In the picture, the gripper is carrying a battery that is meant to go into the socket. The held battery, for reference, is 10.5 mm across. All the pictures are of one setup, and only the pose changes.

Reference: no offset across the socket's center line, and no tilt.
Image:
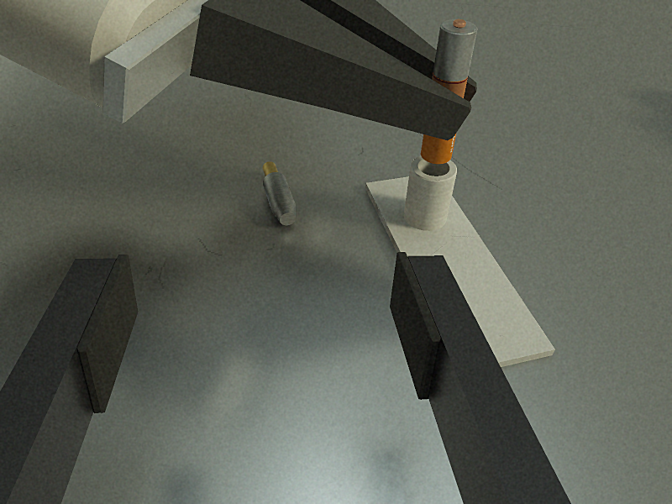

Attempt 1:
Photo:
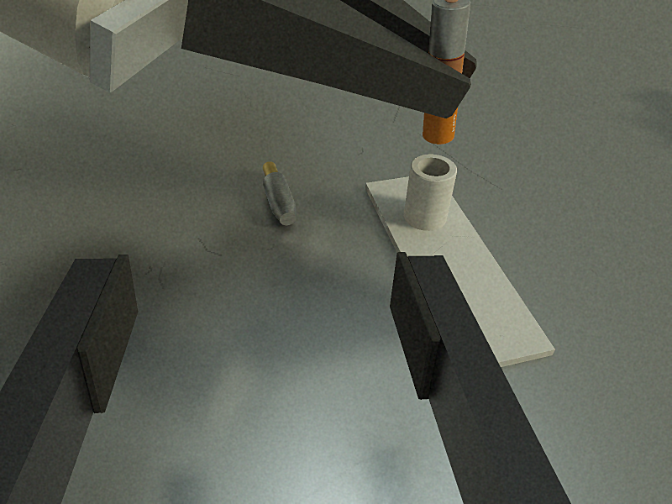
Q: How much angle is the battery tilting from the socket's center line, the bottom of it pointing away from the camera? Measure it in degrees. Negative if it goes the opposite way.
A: 3

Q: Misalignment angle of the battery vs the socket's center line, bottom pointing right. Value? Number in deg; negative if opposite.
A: 4

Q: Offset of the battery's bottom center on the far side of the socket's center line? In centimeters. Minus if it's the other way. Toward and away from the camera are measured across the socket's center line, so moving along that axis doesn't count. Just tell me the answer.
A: 0.2
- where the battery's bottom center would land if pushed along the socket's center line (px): (433,163)
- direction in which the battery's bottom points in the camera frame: [0.05, 0.69, 0.72]
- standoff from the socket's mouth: 1.1 cm

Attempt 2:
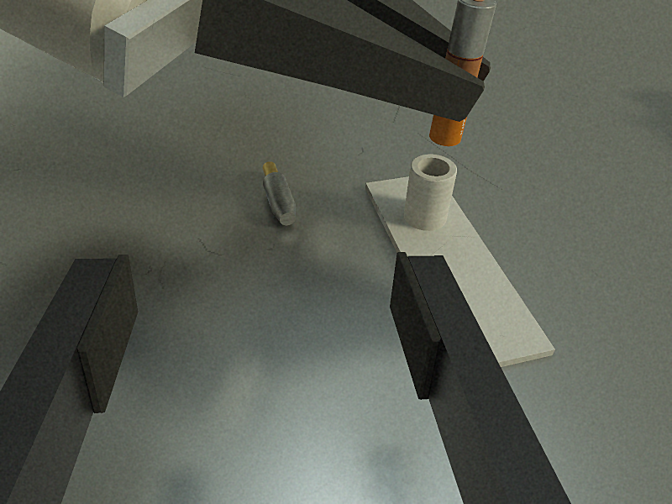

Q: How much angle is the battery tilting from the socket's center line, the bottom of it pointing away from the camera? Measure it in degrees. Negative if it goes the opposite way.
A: -1

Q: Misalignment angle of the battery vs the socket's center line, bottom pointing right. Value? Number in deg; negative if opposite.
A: -2

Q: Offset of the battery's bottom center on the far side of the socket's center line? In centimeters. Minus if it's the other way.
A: 0.0
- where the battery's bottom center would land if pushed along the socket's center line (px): (439,167)
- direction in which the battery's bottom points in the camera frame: [-0.06, 0.72, 0.70]
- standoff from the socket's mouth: 1.2 cm

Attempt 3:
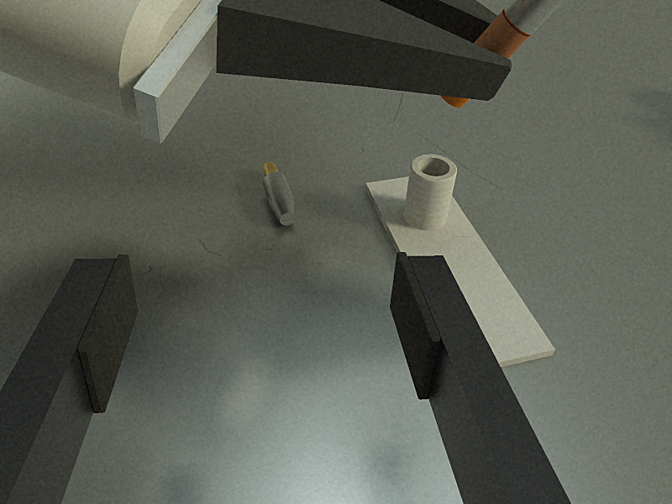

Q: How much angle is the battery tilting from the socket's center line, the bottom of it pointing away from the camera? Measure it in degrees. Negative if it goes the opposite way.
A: 3

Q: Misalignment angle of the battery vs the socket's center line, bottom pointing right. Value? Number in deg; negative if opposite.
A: -30

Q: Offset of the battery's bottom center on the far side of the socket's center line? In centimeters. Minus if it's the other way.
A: 0.3
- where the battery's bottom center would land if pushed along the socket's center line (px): (437,162)
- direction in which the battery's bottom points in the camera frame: [-0.50, 0.50, 0.71]
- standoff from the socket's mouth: 2.5 cm

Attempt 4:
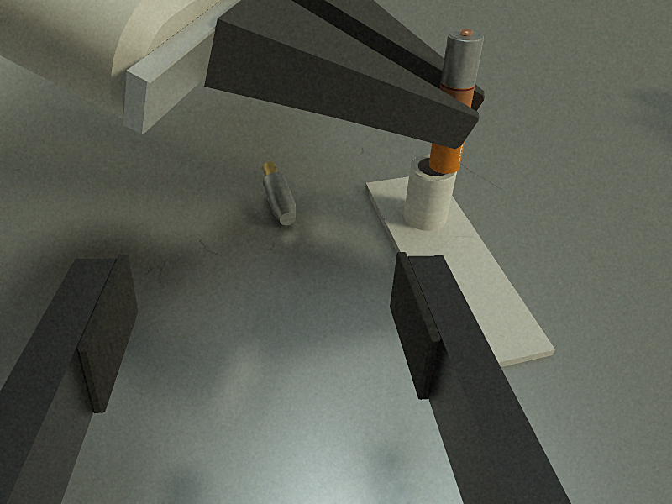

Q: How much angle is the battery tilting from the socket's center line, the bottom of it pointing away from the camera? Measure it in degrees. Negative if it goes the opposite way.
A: -6

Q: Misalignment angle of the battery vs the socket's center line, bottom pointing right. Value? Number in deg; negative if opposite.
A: 1

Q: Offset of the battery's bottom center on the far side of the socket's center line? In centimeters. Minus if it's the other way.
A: 0.0
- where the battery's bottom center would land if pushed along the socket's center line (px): (443,168)
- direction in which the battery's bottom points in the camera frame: [-0.02, 0.79, 0.62]
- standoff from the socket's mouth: 0.1 cm

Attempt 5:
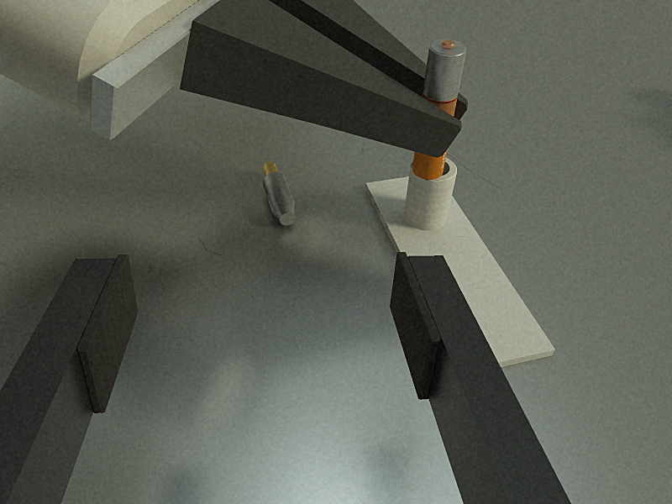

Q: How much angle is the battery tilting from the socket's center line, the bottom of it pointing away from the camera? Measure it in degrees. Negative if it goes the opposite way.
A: 2

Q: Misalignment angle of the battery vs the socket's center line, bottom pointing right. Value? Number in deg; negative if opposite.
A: 0

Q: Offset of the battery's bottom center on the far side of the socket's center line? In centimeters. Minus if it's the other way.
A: -0.3
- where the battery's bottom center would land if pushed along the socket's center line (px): (427,171)
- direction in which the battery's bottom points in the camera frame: [-0.01, 0.69, 0.72]
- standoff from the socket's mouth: 0.0 cm
